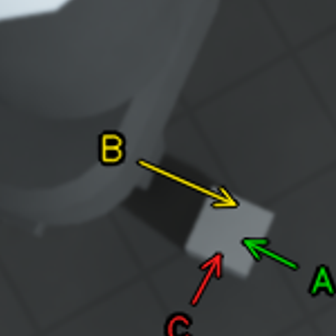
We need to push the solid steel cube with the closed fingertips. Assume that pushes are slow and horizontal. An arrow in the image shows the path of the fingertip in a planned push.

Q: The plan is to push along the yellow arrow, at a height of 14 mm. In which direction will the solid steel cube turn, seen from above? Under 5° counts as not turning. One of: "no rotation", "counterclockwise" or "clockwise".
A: clockwise
